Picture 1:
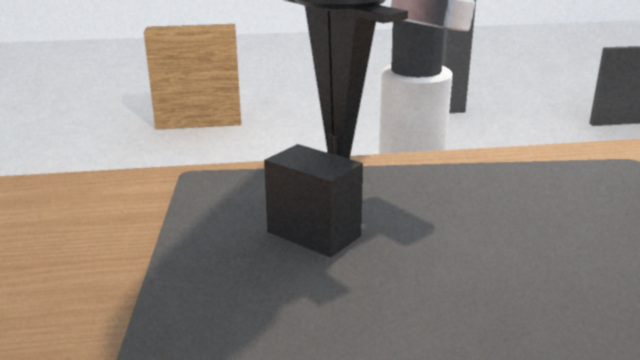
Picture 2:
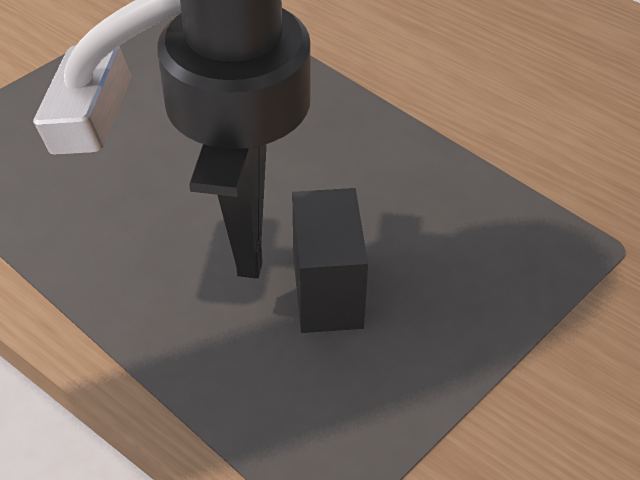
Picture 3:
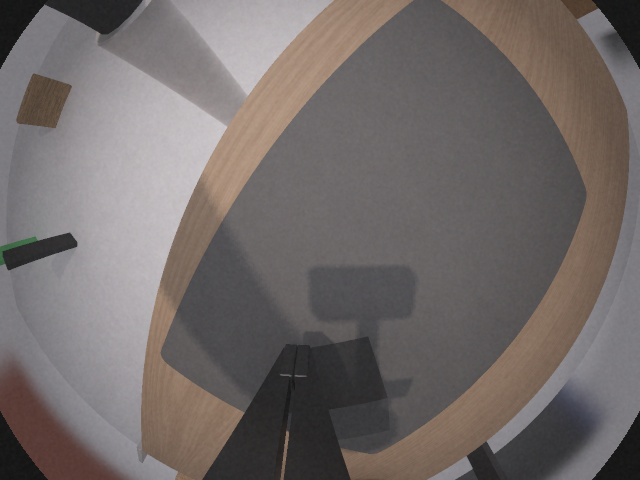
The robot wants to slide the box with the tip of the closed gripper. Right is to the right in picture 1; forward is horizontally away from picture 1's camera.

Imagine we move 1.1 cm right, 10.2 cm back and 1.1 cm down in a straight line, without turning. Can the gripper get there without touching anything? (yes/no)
no
